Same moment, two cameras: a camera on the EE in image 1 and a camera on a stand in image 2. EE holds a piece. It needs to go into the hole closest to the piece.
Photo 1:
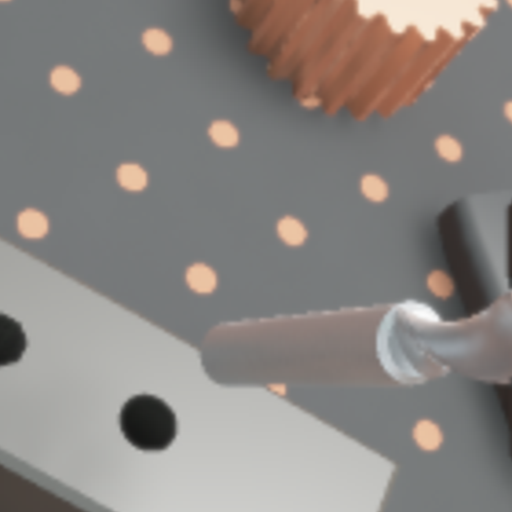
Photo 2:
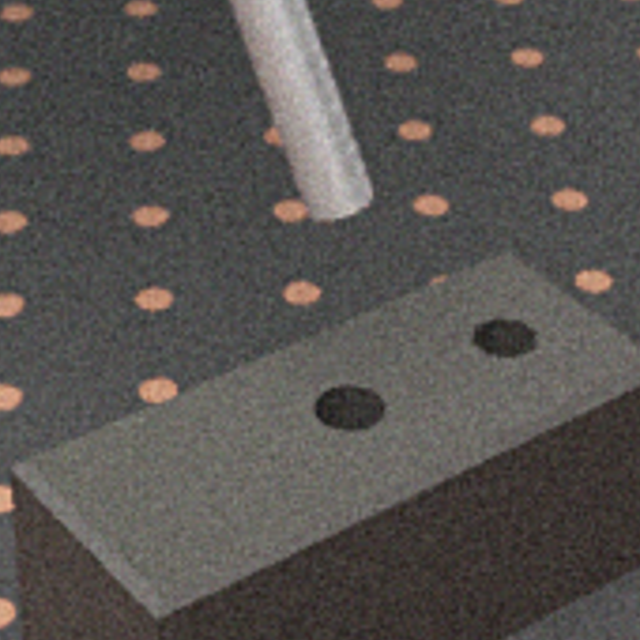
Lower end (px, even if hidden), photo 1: (227, 355)
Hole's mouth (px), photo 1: (148, 422)
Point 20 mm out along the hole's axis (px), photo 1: (220, 350)
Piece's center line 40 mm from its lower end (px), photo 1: (454, 340)
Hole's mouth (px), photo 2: (350, 408)
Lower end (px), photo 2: (342, 209)
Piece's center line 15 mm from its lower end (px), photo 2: (286, 54)
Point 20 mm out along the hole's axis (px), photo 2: (353, 224)
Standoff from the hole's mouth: 21.3 mm
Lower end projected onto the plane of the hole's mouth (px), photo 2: (339, 405)
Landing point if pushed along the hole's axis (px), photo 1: (149, 431)

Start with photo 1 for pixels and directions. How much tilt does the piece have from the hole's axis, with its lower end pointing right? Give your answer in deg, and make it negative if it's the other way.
0

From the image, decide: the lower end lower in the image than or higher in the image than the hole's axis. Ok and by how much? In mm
Lower, 1.0 mm

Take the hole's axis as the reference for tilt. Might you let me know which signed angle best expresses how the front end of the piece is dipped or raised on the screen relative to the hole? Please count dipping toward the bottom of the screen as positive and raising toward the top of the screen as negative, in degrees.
-21°

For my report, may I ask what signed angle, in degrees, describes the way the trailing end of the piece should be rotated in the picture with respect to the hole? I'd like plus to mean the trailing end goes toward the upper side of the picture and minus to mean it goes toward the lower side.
+21°

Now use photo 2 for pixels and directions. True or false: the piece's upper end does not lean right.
true

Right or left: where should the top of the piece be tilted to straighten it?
right
